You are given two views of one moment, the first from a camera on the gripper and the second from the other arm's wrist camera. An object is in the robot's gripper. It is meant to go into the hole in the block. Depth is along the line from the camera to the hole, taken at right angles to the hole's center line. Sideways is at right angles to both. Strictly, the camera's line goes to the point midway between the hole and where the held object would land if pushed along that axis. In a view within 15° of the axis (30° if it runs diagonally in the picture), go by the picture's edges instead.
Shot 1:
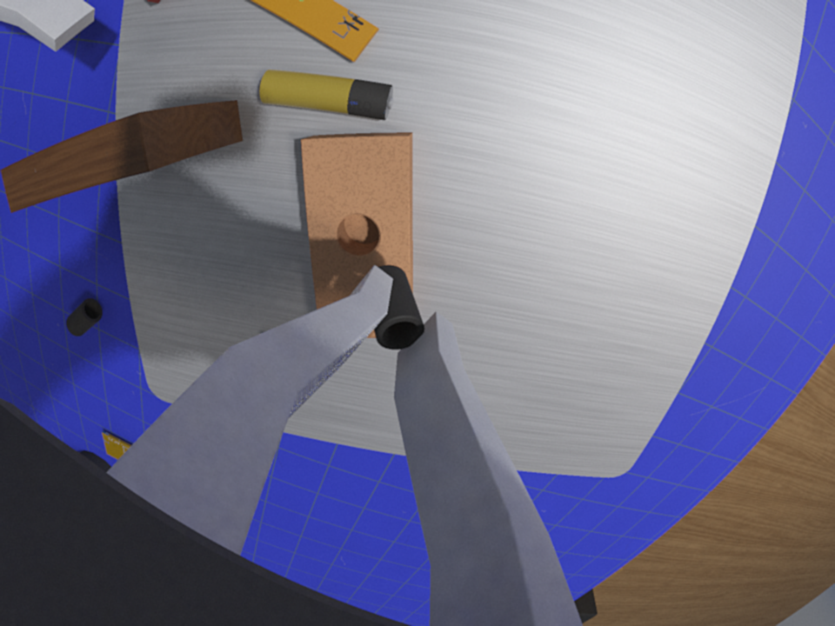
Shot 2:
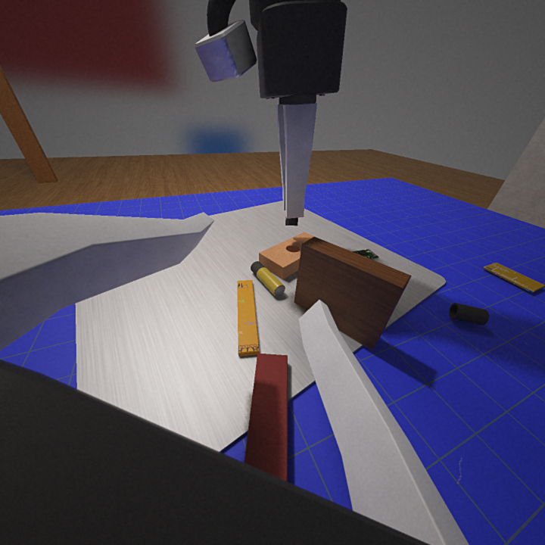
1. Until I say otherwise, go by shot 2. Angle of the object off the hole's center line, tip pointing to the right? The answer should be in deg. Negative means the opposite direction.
3

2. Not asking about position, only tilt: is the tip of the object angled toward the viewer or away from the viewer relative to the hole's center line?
toward

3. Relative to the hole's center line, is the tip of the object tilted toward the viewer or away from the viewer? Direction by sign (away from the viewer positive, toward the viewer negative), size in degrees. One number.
-25

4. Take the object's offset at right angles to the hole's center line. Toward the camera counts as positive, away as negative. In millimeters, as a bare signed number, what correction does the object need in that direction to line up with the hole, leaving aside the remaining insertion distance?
15.7

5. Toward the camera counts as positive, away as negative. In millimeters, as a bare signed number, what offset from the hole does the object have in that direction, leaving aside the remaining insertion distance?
-15.7
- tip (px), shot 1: (385, 282)
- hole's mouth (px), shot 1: (357, 235)
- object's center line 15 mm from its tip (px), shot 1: (394, 312)
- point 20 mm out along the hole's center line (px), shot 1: (346, 253)
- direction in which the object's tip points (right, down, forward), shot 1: [-0.24, -0.70, 0.67]
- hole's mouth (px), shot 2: (293, 248)
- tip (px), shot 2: (291, 225)
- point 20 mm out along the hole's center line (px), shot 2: (294, 233)
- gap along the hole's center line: 22.8 mm
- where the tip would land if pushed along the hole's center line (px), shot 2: (289, 242)
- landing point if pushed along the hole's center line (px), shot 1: (392, 258)

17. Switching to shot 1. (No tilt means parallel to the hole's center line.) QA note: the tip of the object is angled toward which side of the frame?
Left

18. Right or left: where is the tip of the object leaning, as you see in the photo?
left
